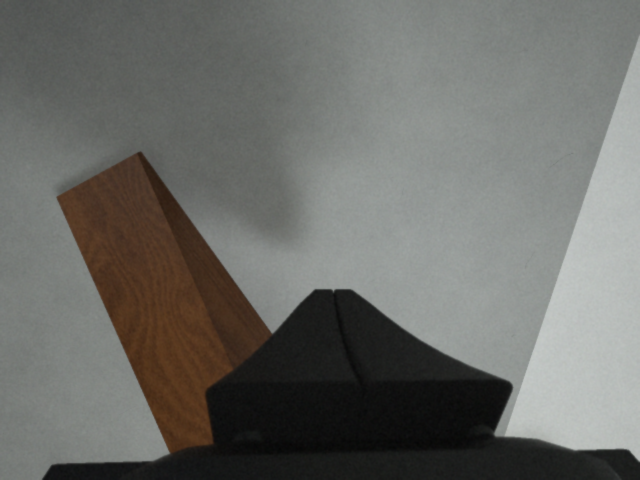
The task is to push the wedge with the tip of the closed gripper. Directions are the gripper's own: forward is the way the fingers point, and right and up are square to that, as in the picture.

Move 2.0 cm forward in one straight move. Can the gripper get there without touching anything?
Yes
